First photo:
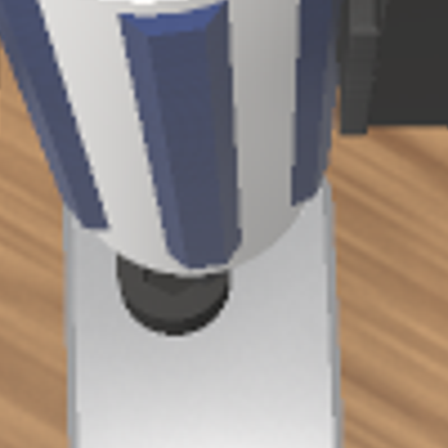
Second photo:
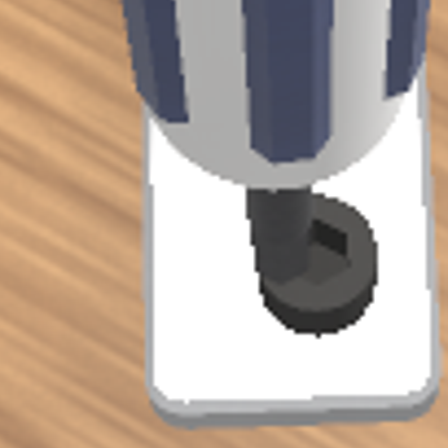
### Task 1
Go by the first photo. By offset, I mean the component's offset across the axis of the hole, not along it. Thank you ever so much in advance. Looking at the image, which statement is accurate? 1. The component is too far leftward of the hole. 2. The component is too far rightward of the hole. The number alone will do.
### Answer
2
